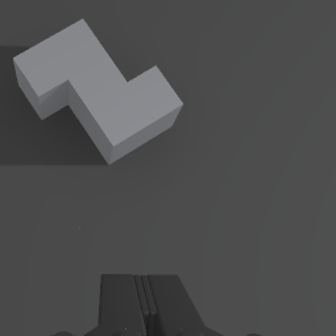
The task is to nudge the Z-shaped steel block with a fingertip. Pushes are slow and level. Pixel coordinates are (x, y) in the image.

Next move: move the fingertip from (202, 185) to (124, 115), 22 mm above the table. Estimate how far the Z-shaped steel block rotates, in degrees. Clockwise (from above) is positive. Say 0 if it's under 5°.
0
